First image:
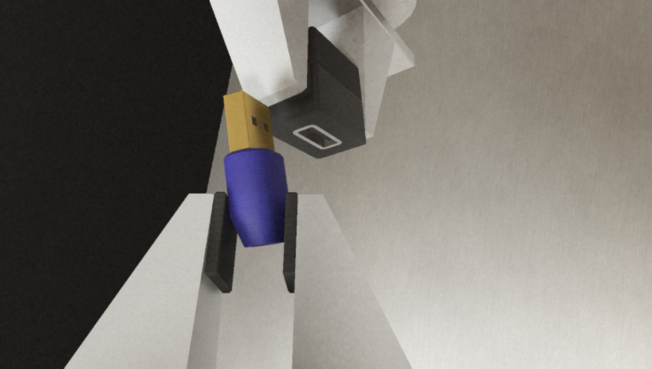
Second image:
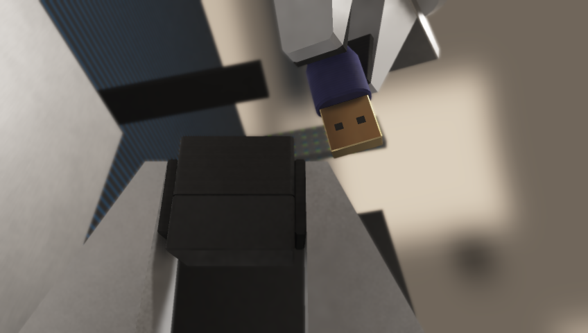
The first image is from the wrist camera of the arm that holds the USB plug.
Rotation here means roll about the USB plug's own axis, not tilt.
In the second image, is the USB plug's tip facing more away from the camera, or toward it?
Toward

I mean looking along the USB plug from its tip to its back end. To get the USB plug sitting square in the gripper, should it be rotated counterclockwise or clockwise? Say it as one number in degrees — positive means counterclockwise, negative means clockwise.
19
